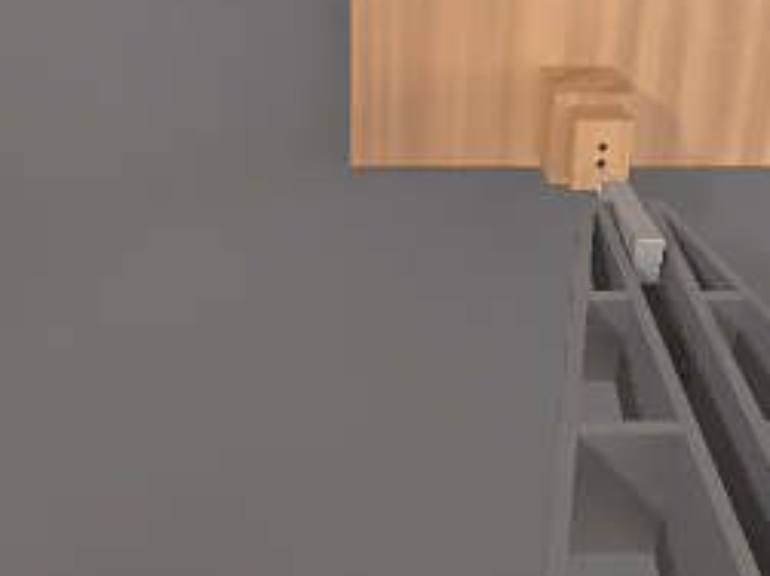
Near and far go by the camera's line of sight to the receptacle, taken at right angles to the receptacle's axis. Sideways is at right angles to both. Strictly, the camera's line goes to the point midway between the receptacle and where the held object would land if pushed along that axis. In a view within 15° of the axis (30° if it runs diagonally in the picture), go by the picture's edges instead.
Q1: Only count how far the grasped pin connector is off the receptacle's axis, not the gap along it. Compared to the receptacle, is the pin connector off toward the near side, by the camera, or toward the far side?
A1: Toward the far side, 3.0 mm.

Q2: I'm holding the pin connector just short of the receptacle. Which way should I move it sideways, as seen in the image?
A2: Right.
